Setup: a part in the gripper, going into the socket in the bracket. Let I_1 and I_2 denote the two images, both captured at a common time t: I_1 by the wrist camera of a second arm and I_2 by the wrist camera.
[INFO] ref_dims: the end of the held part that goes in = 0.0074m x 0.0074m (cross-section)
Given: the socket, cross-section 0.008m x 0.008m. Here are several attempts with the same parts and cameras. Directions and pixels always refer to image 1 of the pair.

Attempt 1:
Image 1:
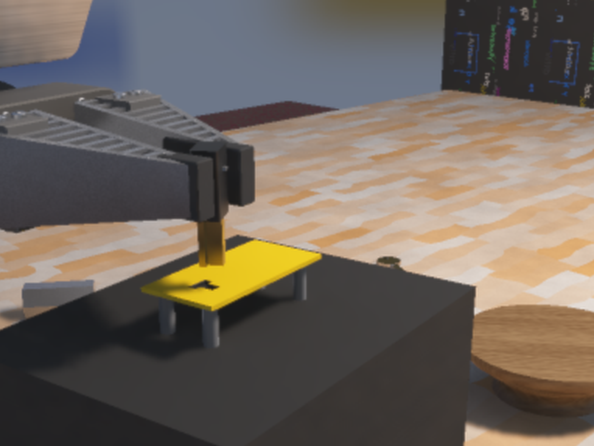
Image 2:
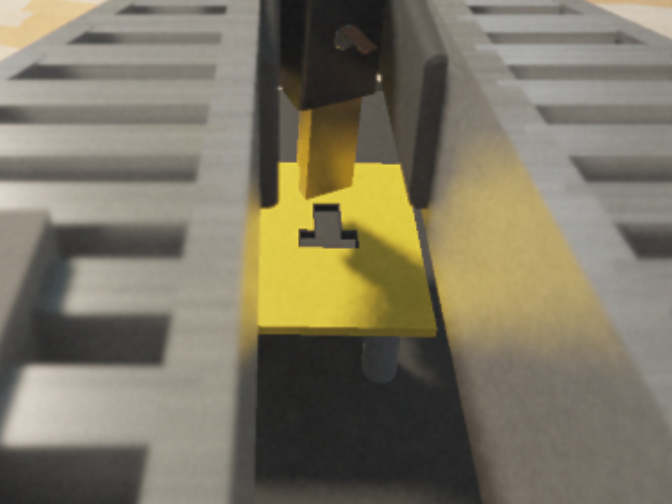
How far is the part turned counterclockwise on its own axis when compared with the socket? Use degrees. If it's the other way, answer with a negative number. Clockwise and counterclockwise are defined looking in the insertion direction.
25

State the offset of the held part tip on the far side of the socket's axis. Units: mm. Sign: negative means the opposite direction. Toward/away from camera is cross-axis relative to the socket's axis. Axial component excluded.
0

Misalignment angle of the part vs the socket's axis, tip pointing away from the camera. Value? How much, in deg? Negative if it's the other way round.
2

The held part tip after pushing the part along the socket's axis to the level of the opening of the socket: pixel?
[214, 285]

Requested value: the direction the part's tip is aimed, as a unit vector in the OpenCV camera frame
[0.01, 0.91, 0.40]

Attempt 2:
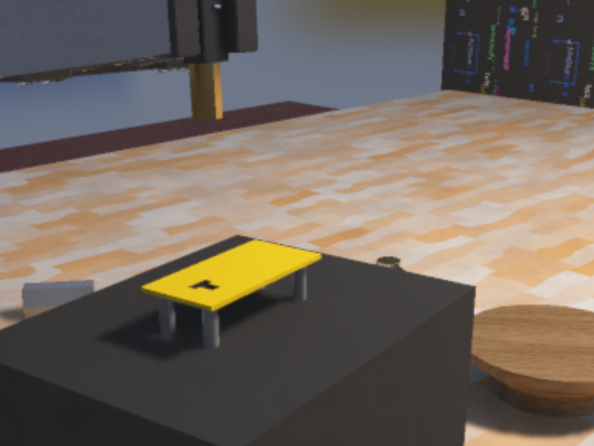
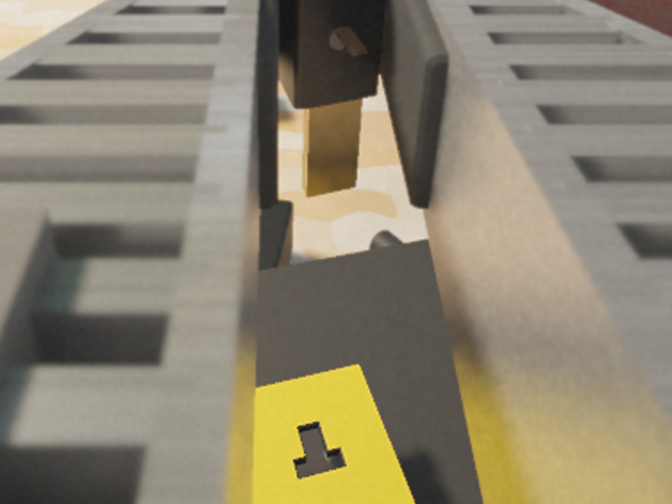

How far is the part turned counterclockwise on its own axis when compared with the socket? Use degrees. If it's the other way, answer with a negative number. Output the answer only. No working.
2

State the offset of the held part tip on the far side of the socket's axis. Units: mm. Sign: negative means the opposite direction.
-3

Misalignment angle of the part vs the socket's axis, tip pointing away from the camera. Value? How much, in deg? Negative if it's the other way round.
-3

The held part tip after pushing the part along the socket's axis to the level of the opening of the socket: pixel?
[216, 289]

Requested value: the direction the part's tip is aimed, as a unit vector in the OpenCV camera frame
[0.03, 0.95, 0.32]

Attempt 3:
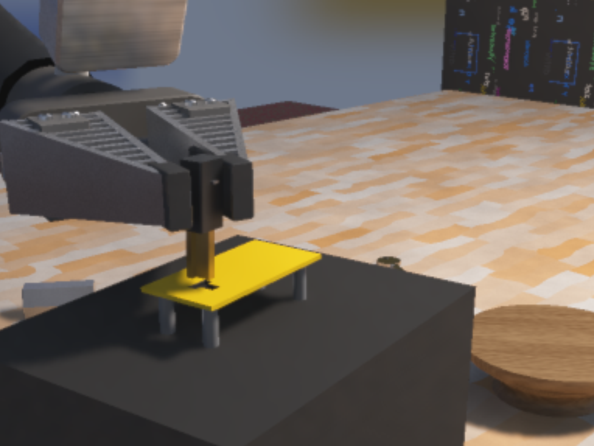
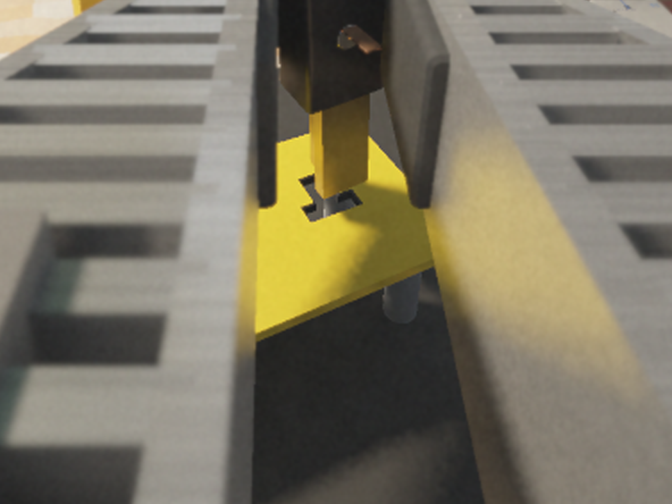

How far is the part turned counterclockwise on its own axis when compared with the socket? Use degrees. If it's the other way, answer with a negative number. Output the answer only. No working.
2

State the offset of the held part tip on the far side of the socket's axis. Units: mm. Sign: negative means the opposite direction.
-1

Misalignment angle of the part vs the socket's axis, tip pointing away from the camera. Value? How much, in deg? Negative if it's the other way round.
-2

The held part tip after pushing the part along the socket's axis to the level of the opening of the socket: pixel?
[203, 286]

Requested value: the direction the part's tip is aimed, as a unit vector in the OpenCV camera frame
[-0.02, 0.94, 0.33]

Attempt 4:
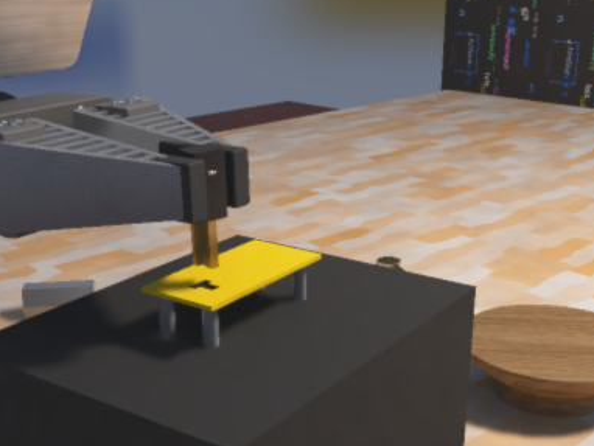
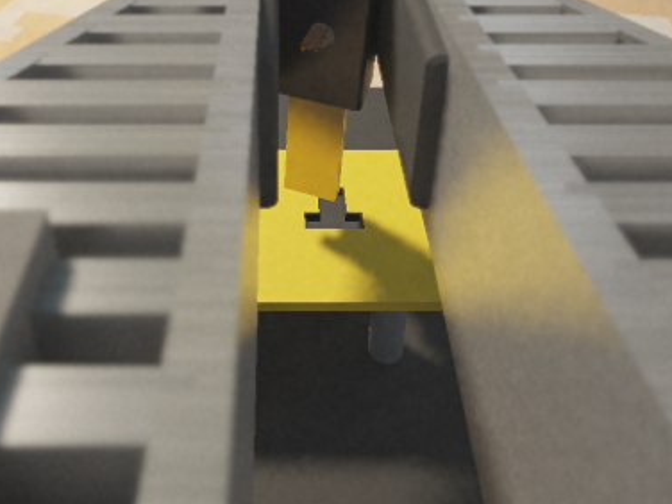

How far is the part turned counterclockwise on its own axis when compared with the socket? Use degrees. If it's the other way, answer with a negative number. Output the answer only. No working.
-19

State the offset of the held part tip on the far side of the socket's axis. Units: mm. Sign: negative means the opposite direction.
2

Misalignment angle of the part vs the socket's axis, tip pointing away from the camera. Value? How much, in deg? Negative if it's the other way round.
2

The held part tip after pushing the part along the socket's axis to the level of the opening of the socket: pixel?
[209, 283]

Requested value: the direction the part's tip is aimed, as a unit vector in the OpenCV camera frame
[0.02, 0.92, 0.40]

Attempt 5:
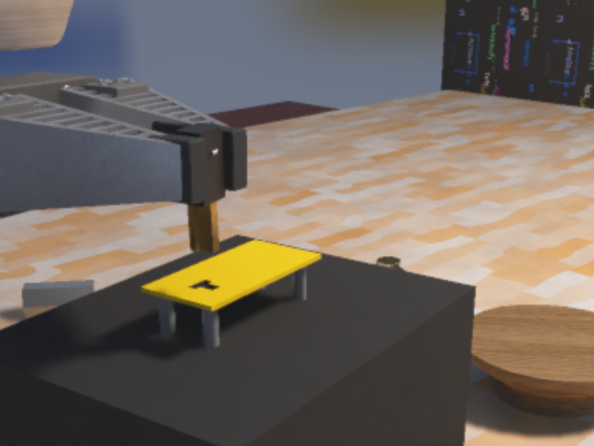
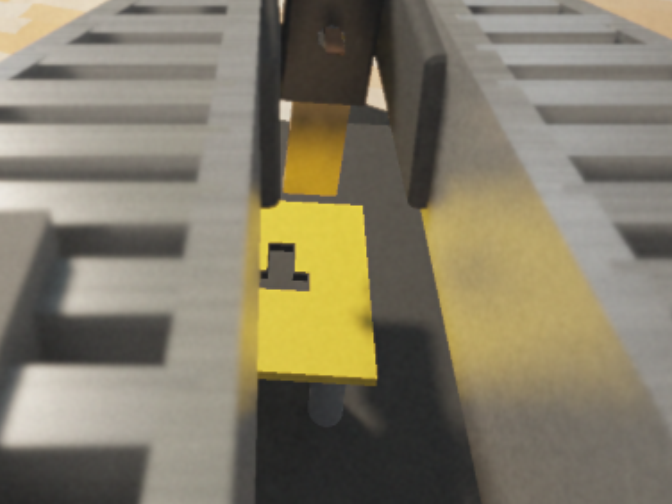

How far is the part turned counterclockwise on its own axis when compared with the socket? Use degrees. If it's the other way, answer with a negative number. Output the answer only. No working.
3

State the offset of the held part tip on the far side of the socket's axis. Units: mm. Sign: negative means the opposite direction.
-5

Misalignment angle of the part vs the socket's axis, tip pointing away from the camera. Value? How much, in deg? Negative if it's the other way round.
3

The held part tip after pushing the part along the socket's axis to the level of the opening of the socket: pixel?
[208, 291]

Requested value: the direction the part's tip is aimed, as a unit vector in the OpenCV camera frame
[0.02, 0.91, 0.41]

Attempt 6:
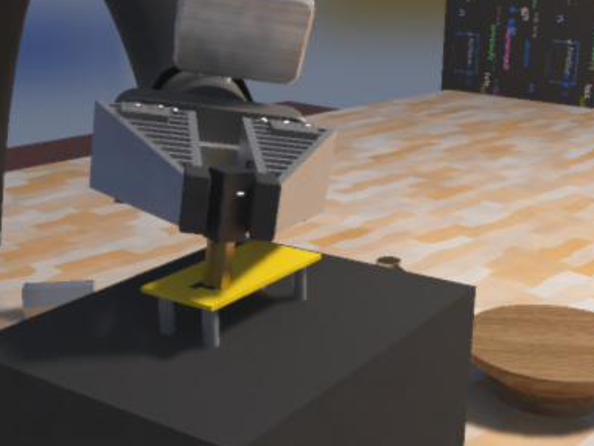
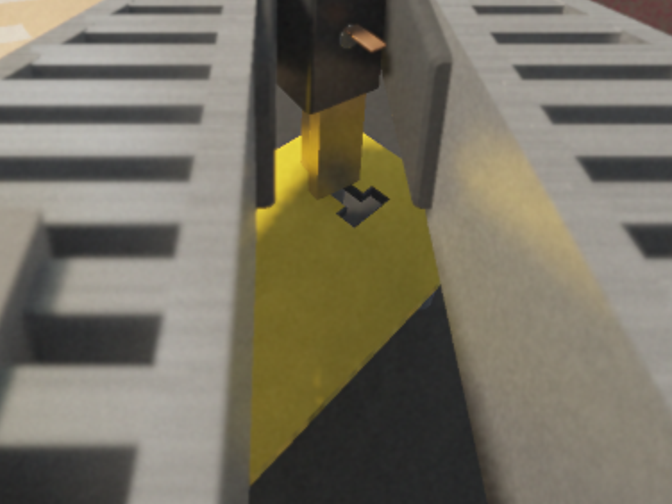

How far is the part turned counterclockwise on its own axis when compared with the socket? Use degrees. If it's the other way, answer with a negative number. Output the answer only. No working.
-15

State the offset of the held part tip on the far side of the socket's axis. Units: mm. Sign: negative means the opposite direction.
-3

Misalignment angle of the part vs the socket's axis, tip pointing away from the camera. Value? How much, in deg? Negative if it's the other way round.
-1

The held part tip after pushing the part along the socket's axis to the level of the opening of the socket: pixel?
[218, 288]

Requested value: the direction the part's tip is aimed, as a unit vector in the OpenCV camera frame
[-0.14, 0.93, 0.33]
